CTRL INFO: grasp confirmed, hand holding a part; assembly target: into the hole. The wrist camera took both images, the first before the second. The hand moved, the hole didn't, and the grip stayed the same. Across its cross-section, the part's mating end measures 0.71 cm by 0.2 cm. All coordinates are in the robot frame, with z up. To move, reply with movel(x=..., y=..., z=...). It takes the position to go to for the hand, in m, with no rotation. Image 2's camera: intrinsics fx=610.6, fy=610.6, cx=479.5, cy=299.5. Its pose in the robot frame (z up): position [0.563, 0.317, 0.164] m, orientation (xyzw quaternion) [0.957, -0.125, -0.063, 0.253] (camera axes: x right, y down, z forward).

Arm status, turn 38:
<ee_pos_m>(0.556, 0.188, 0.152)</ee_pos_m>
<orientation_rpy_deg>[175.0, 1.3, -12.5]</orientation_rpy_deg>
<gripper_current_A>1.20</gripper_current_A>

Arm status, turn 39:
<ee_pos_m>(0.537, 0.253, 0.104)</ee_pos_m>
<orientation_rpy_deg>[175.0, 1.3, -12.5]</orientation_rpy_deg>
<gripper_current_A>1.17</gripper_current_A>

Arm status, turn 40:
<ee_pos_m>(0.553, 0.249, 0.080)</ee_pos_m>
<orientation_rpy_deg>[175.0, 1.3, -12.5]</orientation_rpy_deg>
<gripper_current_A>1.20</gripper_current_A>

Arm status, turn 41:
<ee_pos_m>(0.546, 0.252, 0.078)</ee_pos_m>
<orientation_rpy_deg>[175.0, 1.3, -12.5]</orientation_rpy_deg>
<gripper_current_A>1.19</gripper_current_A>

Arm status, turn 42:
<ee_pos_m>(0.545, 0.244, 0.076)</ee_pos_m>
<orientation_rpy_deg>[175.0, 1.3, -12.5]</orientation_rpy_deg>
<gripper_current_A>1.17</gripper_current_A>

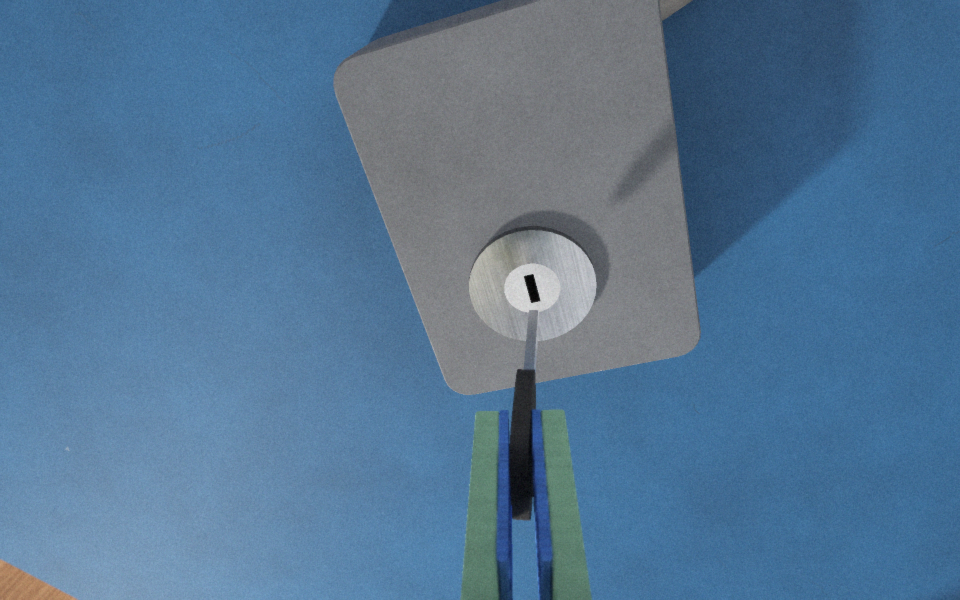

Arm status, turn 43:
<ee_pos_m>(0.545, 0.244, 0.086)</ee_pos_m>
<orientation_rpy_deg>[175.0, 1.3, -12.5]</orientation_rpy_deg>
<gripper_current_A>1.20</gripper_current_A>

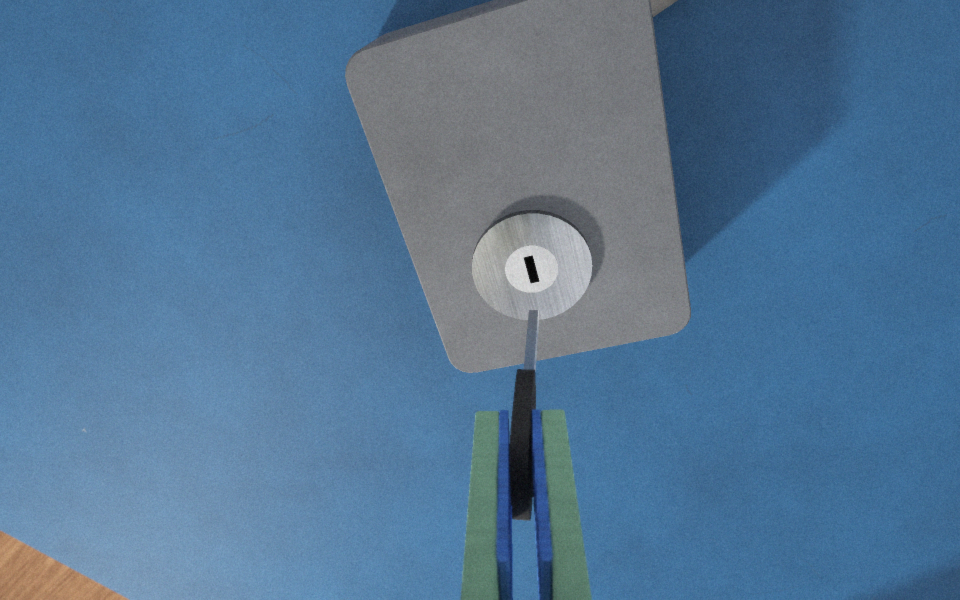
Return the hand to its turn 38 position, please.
movel(x=0.556, y=0.188, z=0.152)
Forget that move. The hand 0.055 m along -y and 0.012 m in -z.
movel(x=0.545, y=0.189, z=0.074)
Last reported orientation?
[175.0, 1.3, -12.5]
